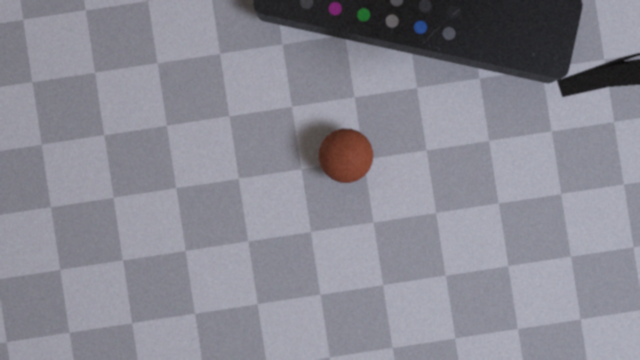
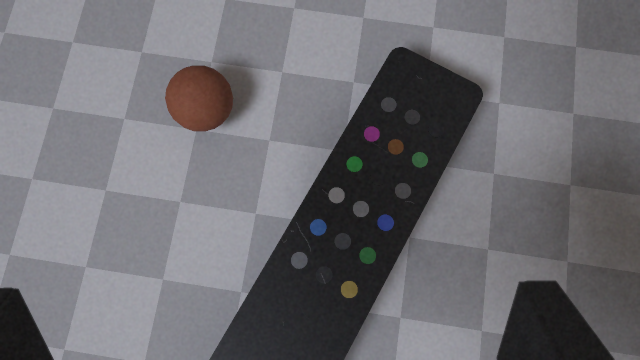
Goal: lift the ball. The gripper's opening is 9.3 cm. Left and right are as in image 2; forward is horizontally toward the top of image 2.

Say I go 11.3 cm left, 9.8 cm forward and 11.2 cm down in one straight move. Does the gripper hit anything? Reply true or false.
true
